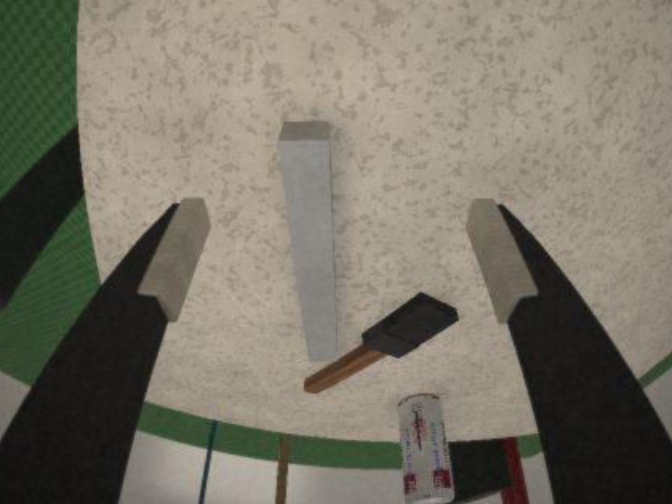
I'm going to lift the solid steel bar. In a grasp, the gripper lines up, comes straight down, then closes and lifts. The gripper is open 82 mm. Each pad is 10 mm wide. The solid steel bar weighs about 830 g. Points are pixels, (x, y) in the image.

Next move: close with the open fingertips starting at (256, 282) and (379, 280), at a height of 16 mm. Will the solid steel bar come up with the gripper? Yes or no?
Yes
